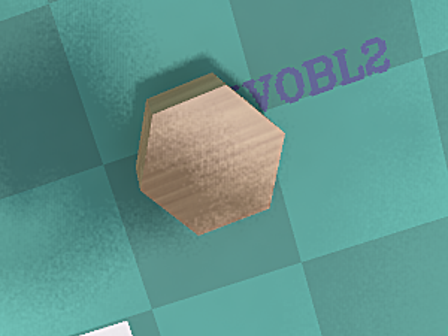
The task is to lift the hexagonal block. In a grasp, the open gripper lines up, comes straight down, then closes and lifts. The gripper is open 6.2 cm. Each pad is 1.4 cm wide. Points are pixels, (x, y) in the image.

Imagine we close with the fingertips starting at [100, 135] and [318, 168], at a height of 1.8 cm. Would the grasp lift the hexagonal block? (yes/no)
yes
